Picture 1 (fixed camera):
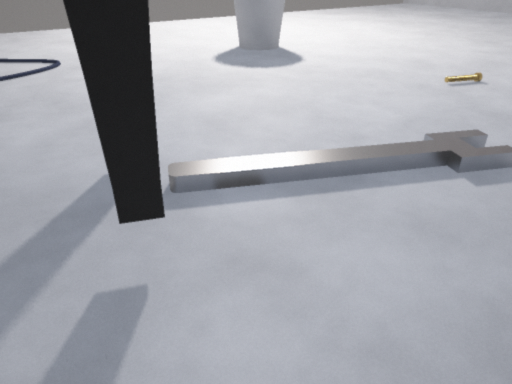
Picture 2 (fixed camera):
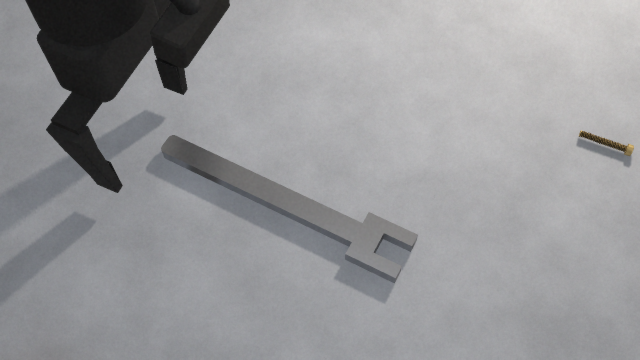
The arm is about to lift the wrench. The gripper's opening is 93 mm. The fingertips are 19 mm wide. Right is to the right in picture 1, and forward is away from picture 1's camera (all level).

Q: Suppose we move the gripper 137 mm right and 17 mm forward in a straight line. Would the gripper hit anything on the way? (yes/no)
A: no
